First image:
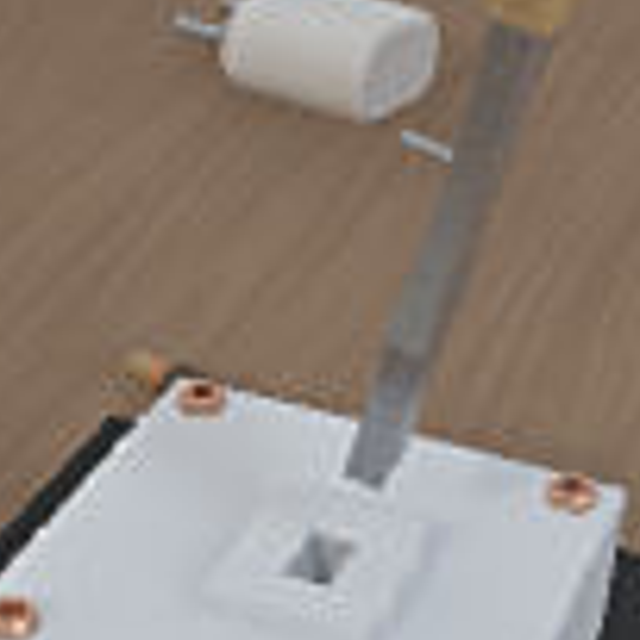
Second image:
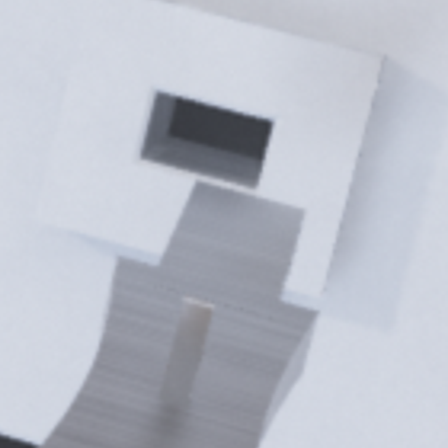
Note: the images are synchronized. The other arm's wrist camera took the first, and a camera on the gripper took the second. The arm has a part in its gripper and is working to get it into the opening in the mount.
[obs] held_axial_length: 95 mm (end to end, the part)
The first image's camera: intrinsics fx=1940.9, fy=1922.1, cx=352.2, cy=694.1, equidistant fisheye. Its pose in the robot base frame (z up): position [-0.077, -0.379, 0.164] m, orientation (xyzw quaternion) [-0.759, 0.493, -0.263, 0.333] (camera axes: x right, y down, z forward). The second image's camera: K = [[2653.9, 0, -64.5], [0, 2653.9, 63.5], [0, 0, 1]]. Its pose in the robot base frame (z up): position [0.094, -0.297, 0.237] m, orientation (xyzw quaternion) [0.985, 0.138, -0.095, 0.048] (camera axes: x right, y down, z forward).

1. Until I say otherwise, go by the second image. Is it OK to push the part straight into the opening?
No. Tilt the part's tail end 11.3° toward the top of the picture, pivoting on its tip. Shift the part 3.7 mm left and 4.5 mm toward the top of the picture. Then push it straight in.
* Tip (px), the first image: [373, 466]
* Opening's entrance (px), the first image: [320, 556]
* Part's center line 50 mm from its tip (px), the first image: [520, 46]
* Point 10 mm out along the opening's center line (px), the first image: [326, 478]
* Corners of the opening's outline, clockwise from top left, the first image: [312, 528], [358, 540], [328, 584], [281, 571]
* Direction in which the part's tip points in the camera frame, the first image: [-0.26, 0.71, 0.66]
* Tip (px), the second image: [244, 220]
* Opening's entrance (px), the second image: [205, 140]
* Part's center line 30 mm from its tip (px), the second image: [184, 383]
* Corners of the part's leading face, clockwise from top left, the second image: [196, 178], [307, 208], [292, 263], [183, 232]
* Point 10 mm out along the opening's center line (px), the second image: [191, 154]
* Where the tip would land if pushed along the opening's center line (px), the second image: [256, 203]
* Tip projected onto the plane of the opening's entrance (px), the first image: [366, 541]

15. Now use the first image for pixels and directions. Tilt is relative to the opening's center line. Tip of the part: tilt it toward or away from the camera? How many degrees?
Toward, 2.6°
